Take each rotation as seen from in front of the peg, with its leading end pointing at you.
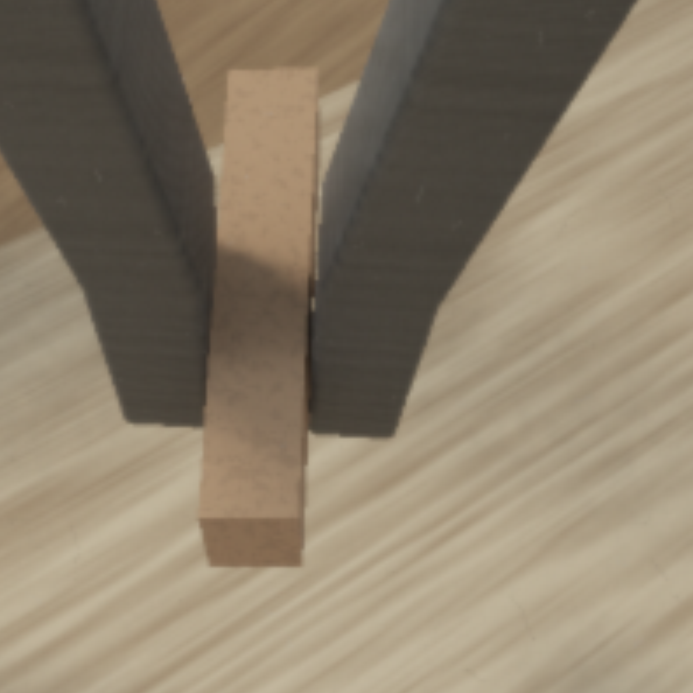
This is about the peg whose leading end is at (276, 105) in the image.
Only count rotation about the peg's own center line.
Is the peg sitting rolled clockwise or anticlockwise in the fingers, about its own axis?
Clockwise
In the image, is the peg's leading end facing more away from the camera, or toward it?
Away
